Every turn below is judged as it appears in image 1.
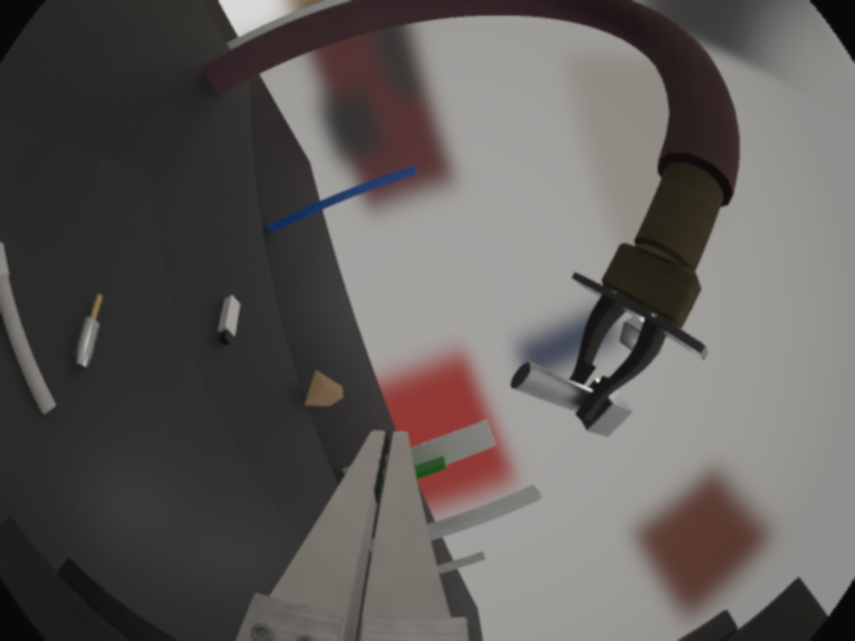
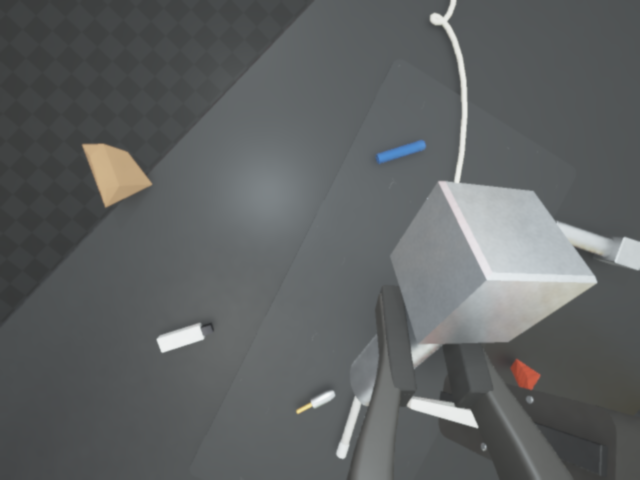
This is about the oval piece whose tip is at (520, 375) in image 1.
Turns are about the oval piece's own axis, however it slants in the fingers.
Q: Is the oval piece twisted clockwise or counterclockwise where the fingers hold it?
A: clockwise
